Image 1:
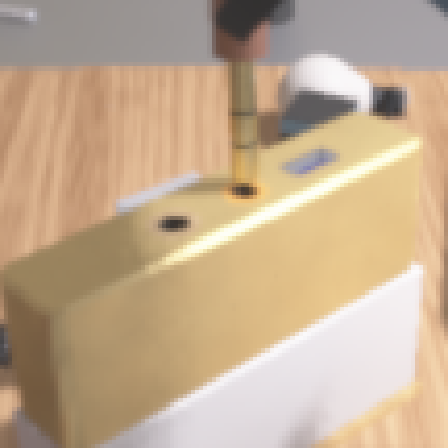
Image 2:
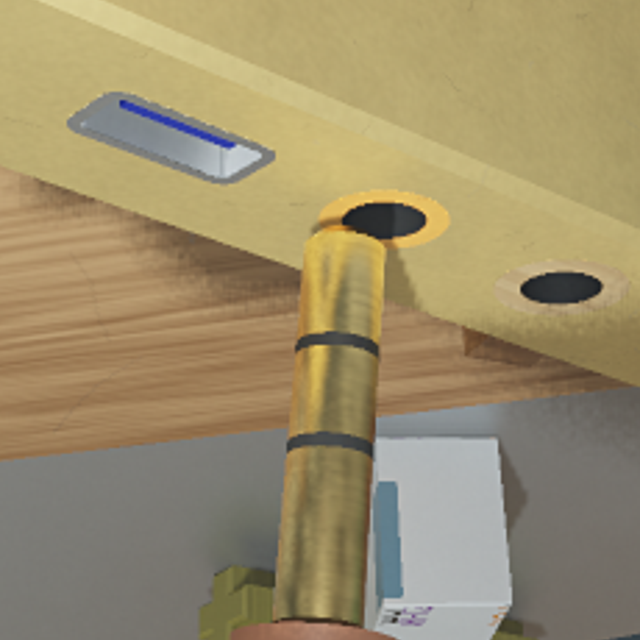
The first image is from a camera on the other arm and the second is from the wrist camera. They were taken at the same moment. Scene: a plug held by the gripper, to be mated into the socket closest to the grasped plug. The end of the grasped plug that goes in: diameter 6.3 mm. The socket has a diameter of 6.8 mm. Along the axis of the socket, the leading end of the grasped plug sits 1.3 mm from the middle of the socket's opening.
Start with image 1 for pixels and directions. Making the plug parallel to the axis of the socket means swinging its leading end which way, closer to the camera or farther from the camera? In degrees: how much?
farther, 3°
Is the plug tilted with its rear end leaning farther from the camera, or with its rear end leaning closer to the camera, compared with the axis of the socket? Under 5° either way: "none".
none
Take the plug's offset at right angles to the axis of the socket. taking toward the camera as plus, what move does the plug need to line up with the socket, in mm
+3.0 mm
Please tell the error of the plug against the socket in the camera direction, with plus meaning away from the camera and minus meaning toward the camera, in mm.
+3.0 mm
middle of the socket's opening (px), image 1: (245, 191)
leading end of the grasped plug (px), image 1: (245, 179)
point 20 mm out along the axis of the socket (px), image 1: (242, 109)
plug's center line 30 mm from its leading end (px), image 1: (240, 52)
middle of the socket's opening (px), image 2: (384, 220)
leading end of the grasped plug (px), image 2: (345, 237)
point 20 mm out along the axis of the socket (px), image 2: (383, 473)
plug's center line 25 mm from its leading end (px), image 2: (322, 565)
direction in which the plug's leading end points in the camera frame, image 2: [0.05, -0.84, 0.54]
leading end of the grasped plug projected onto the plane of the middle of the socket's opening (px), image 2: (345, 222)
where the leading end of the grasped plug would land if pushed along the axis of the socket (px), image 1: (245, 184)
